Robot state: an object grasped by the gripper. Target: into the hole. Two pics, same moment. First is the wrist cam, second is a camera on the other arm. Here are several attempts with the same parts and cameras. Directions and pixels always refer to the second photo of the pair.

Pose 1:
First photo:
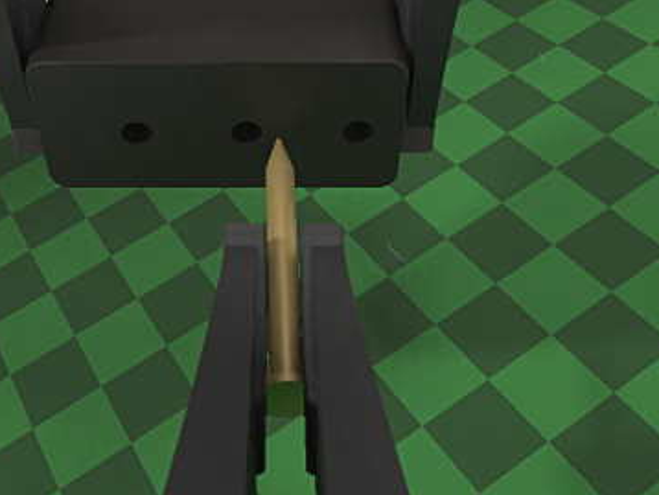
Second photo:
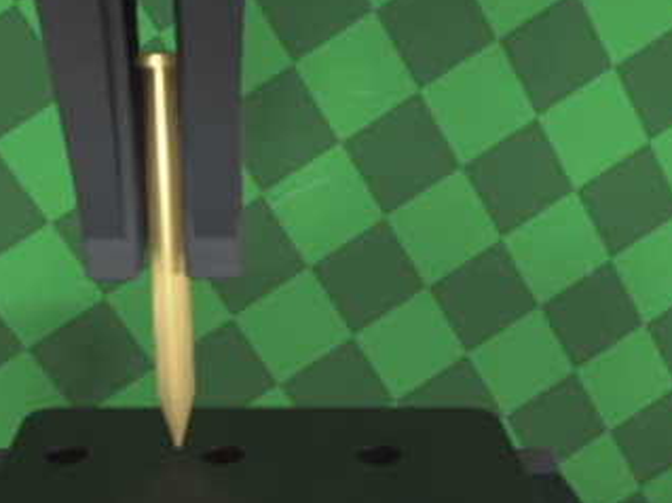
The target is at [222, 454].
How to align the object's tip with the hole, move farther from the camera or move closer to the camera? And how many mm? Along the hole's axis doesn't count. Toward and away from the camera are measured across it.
closer, 1 mm
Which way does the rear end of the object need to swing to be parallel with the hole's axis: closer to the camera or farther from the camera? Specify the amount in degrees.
closer, 2°
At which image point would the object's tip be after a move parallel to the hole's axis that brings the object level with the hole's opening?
[178, 451]

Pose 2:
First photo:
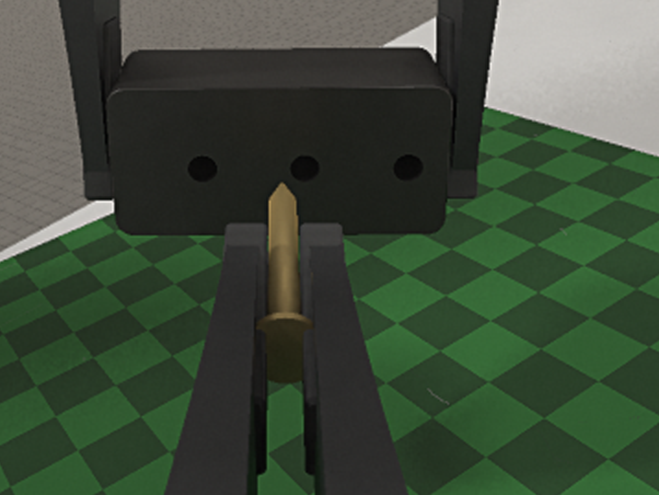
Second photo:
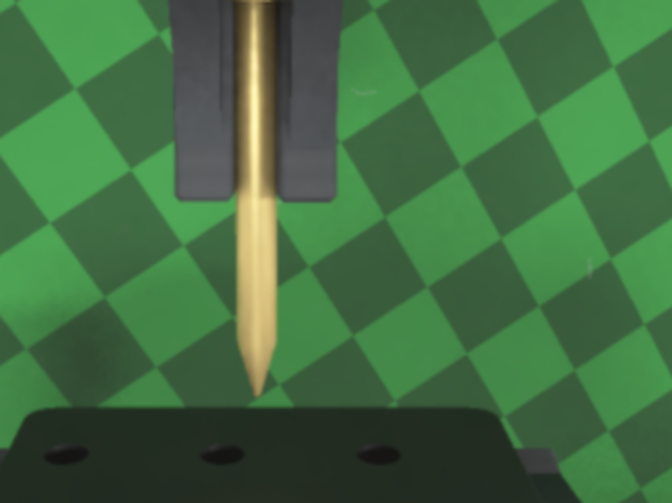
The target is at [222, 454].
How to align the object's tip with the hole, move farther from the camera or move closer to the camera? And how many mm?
farther, 1 mm
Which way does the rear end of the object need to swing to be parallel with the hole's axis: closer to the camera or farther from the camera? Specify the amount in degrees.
0°
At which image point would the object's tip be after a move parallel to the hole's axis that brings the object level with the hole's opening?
[257, 458]

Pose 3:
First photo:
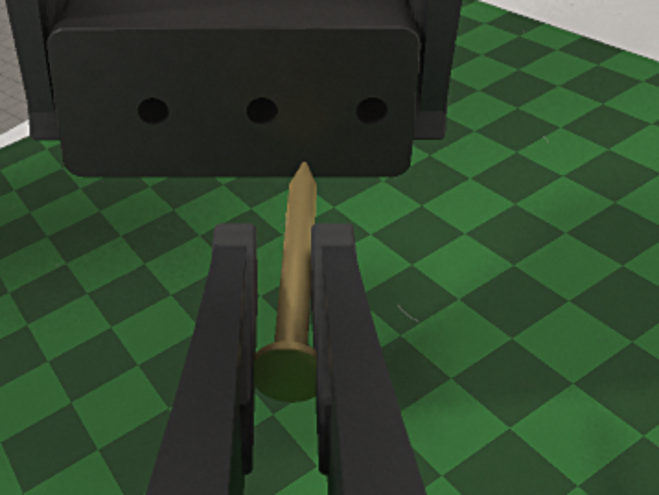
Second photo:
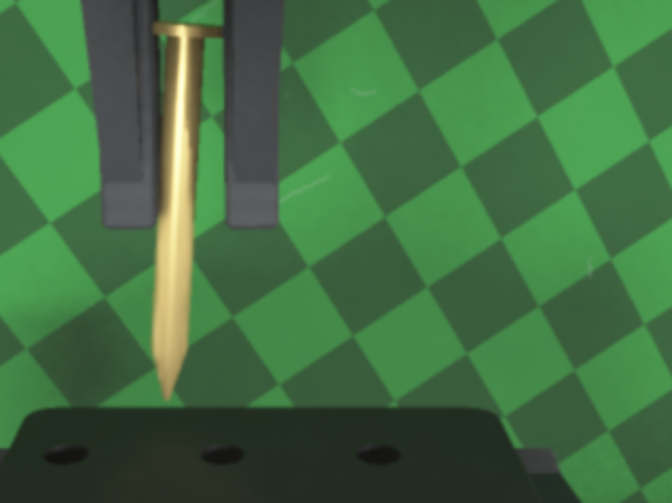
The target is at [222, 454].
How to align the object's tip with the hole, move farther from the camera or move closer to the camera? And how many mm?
closer, 7 mm
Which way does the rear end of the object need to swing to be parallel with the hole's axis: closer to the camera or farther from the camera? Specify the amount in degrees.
closer, 1°
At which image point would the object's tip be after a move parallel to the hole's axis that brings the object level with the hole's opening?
[167, 424]

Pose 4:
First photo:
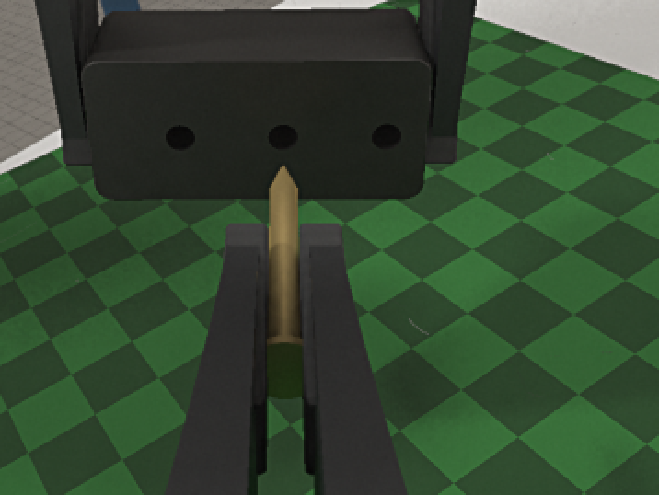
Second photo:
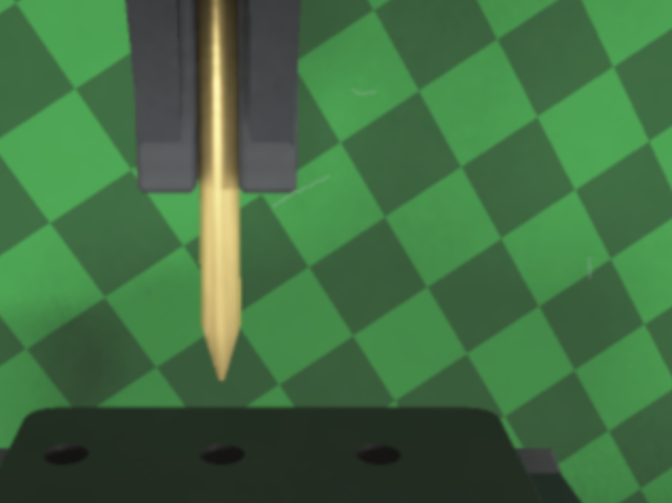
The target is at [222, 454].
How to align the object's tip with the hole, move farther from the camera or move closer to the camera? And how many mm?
0 mm
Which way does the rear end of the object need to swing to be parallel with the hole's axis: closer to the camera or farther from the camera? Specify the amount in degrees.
0°
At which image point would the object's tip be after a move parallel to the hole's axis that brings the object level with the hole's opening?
[222, 454]

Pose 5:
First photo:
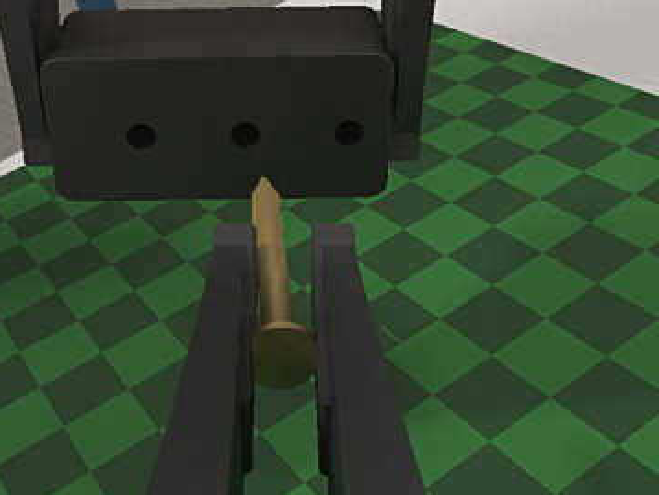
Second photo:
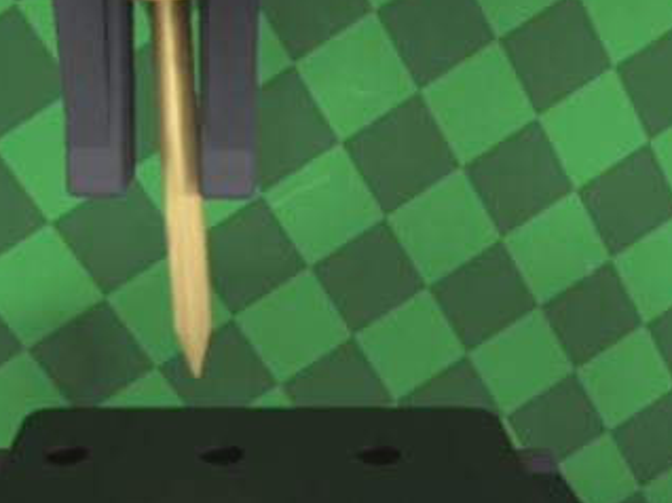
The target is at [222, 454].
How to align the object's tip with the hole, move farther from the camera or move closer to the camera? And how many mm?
closer, 3 mm
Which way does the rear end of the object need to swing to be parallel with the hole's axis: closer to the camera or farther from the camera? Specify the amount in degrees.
farther, 3°
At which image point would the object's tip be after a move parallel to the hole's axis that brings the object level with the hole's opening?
[197, 441]
